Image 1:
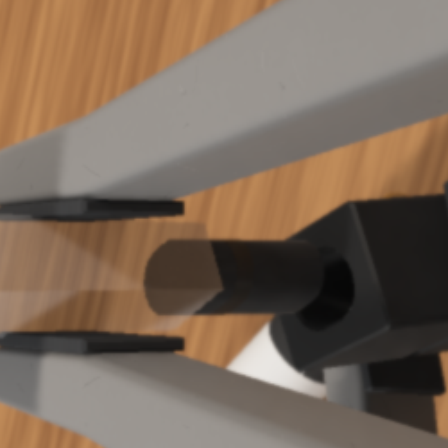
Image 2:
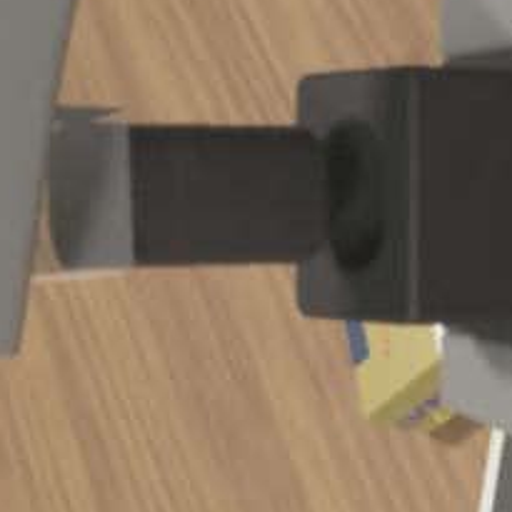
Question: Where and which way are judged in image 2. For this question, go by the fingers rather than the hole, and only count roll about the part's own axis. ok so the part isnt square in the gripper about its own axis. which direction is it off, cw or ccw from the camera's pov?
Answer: ccw

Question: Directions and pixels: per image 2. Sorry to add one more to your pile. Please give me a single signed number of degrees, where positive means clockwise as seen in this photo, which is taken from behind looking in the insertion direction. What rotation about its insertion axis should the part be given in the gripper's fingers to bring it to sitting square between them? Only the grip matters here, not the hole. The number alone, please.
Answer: 26.1

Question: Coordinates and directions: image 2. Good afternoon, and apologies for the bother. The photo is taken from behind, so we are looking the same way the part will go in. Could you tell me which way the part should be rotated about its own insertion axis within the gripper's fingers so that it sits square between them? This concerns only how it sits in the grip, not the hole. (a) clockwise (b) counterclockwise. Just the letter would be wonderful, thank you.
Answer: a

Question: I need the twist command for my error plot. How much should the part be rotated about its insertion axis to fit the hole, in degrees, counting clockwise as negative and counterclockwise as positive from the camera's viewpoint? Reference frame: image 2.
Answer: -6.3°

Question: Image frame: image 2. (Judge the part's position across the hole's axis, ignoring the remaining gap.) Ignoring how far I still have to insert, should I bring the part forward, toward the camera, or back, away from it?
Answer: I should bring it forward.

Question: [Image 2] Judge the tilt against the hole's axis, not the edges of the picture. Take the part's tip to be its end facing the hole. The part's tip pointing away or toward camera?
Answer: toward

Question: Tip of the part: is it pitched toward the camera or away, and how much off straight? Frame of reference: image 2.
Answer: Toward, 5.1°
